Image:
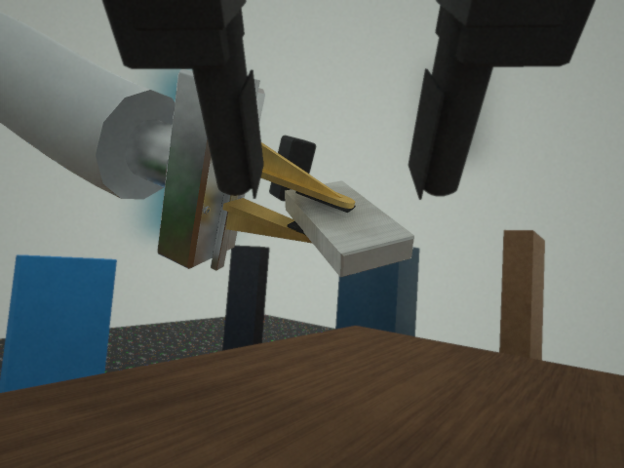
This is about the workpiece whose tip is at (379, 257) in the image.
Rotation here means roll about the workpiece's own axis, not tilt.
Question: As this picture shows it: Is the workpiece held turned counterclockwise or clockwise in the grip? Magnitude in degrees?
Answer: 17° counterclockwise
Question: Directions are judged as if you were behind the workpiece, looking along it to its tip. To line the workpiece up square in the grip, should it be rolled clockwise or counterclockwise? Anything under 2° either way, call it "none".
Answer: counterclockwise
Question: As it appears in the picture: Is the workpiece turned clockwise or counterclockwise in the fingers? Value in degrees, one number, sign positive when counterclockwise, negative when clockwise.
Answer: 17
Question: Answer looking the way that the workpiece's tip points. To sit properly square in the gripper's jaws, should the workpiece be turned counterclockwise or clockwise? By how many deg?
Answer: 17° counterclockwise
